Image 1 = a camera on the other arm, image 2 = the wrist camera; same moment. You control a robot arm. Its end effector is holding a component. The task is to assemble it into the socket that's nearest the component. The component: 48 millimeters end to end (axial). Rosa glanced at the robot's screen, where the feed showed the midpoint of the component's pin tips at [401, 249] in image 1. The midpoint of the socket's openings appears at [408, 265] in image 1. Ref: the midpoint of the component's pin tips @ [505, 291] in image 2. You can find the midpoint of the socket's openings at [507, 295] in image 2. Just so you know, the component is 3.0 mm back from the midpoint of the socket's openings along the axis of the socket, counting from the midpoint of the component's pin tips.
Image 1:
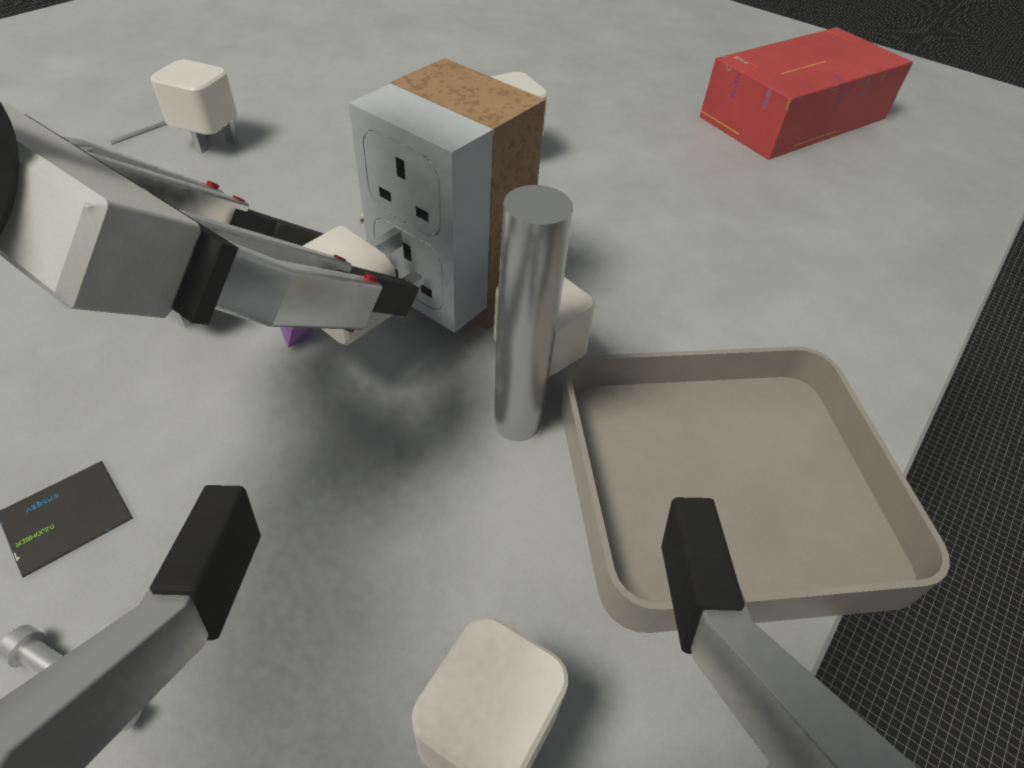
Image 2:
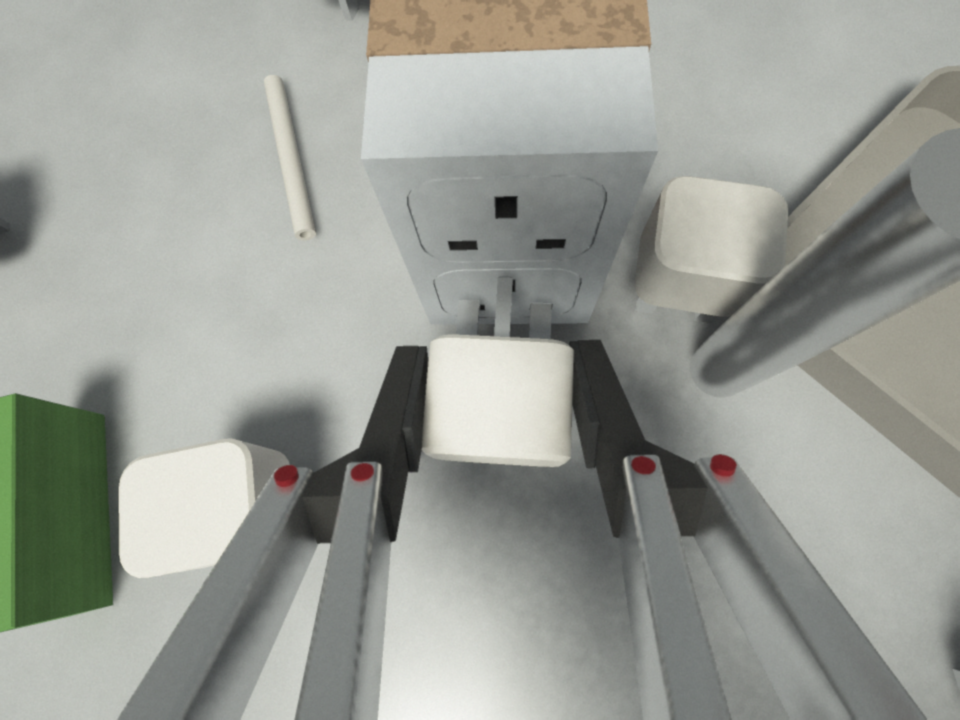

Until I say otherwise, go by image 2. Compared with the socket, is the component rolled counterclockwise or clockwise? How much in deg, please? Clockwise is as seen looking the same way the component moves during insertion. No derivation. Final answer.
clockwise, 0.7°
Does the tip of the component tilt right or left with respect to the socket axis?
right
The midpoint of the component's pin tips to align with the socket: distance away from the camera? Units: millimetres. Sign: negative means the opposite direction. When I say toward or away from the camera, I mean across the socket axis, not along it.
10.4
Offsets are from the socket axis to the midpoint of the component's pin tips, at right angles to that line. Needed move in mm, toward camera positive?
-10.4 mm
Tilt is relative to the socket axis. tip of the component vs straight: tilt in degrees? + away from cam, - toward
-2.0°
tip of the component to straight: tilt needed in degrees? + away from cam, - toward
+2.0°
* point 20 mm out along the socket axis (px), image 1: [376, 285]
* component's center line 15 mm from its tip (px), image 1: [375, 264]
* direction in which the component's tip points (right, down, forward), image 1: [0.66, -0.56, 0.50]
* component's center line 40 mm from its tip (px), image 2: [497, 429]
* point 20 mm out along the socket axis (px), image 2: [507, 357]
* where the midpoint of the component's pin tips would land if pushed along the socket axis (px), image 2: [505, 282]
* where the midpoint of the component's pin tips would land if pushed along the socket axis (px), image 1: [405, 246]
